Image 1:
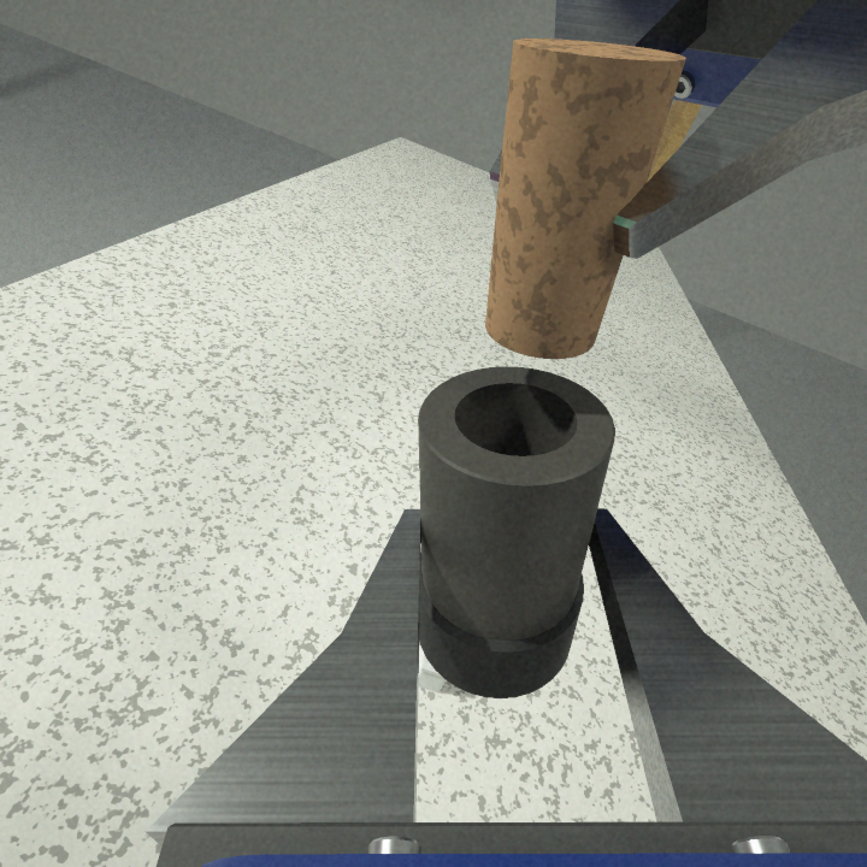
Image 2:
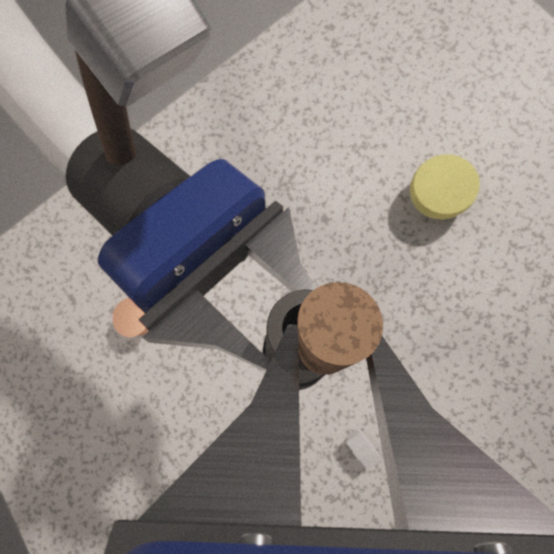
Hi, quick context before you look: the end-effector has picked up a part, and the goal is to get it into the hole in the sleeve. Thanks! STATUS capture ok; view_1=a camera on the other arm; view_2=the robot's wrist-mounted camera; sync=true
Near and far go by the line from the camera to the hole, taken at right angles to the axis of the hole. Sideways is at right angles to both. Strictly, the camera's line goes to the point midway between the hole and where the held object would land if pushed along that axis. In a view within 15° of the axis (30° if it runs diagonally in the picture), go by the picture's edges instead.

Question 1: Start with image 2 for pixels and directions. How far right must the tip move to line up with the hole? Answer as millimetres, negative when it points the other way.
-9

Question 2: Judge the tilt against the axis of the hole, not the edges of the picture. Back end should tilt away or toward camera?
away

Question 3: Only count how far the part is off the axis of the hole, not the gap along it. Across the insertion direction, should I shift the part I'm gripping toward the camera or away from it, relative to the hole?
I should shift it away from the camera.

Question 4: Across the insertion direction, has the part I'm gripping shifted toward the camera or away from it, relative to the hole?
It has shifted toward the camera.

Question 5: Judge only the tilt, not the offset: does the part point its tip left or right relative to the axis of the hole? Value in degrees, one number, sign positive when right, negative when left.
2

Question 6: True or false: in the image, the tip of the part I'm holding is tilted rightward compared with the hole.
True

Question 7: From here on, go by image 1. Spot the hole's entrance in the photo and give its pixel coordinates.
(515, 416)

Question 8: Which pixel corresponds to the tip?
(539, 330)

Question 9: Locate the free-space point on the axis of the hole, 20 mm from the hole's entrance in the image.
(527, 302)

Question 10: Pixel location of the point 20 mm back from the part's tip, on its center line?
(565, 204)

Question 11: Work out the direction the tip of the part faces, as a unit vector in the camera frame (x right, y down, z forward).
[-0.07, 0.77, 0.63]

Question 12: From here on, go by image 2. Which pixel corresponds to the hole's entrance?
(307, 327)

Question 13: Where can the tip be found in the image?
(324, 347)

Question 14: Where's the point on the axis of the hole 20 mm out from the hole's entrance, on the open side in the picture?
(314, 312)

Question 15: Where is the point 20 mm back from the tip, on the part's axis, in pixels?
(331, 336)

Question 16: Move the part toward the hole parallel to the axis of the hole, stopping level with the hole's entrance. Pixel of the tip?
(320, 353)

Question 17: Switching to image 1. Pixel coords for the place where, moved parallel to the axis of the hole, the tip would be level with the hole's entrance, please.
(533, 383)

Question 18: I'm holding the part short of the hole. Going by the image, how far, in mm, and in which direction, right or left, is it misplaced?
2 mm, right
